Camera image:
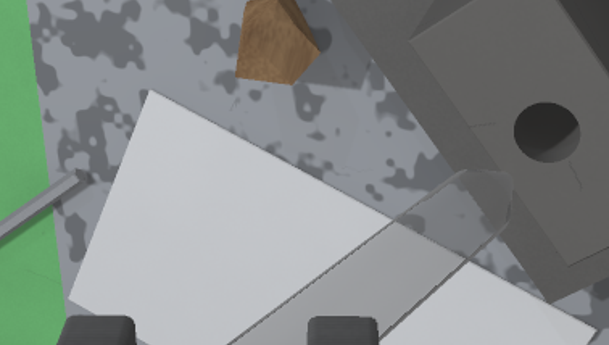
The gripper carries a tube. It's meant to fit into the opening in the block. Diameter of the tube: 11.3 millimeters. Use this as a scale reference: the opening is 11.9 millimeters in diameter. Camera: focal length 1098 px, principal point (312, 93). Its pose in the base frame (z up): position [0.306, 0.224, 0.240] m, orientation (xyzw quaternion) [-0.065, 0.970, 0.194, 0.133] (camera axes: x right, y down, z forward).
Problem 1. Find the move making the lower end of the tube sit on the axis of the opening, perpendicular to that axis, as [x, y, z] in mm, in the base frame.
[-4.6, 1.3, 0.0]
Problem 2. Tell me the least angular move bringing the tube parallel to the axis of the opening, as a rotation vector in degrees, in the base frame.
[0, -18, 0]
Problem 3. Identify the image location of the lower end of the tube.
(505, 180)
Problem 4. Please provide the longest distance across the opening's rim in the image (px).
67
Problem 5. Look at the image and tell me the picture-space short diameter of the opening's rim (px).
60
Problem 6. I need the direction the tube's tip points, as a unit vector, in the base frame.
[-0.31, -0.01, -0.95]
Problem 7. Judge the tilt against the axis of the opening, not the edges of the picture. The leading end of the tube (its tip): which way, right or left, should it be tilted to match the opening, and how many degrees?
Left, 18°
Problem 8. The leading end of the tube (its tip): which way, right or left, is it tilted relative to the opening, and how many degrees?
Right, 18°
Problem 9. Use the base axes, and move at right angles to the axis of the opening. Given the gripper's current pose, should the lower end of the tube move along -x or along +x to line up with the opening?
-x
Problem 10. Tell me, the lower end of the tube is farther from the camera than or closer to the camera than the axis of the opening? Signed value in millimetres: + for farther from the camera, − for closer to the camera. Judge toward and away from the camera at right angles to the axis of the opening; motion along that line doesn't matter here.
-0.9
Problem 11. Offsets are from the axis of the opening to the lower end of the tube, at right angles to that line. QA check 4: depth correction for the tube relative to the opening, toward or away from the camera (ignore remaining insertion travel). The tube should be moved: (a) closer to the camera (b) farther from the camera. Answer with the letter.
b
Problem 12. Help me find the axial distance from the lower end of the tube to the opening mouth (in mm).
24.7
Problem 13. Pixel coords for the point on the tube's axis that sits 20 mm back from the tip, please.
(446, 228)
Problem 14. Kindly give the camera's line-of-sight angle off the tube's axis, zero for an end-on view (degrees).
34
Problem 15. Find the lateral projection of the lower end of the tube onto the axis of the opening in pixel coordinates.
(532, 193)
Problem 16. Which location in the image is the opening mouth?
(546, 132)
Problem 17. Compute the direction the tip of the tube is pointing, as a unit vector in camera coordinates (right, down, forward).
[0.56, -0.29, 0.77]
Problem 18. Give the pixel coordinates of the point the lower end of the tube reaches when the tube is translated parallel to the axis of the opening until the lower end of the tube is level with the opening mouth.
(522, 121)
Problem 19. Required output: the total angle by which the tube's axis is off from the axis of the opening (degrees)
18
